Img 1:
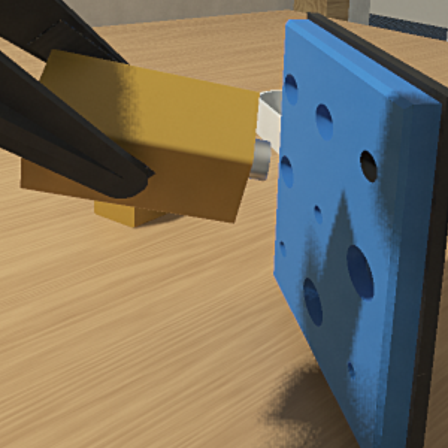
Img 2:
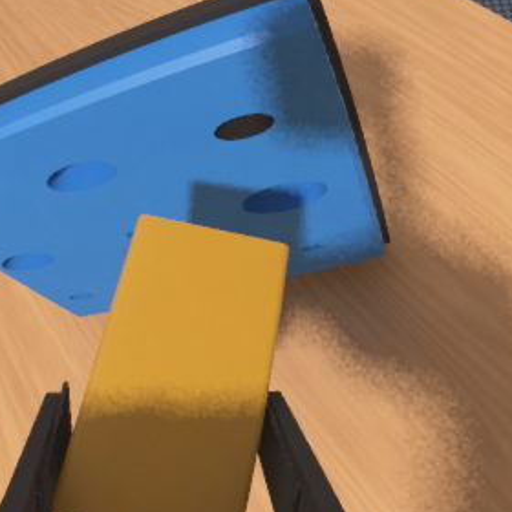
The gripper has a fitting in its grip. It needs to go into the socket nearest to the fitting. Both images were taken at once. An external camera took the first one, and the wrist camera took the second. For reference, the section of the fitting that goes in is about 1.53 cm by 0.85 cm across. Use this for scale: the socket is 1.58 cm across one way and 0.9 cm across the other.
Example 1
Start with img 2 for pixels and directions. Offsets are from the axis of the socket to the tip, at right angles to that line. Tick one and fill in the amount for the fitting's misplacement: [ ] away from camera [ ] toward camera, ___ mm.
Away from camera, 4 mm
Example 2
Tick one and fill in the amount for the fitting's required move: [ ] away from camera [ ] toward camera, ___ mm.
Toward camera, 4 mm
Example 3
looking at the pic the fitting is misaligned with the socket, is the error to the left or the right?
to the left
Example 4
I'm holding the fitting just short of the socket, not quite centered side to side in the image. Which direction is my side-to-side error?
Leftward.
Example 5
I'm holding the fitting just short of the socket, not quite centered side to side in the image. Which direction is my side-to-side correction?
Rightward.
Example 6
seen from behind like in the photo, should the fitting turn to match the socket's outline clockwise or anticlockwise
anticlockwise
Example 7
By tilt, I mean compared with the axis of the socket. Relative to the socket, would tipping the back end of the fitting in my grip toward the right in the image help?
Yes
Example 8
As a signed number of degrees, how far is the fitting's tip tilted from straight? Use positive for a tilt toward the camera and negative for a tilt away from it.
-7°
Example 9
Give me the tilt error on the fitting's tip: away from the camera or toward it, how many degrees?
Away from the camera, 7°
